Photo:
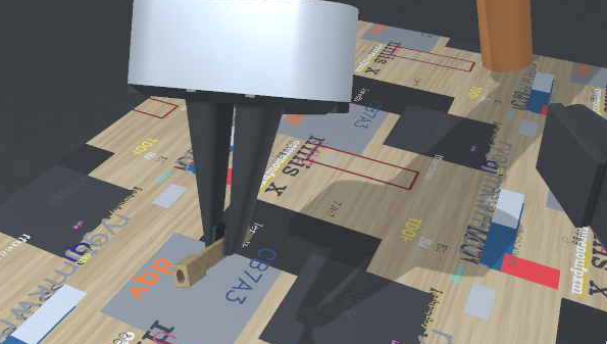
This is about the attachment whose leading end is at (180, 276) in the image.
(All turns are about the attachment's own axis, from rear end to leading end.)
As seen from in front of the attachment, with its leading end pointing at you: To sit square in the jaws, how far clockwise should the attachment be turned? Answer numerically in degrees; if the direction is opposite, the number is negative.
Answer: 12
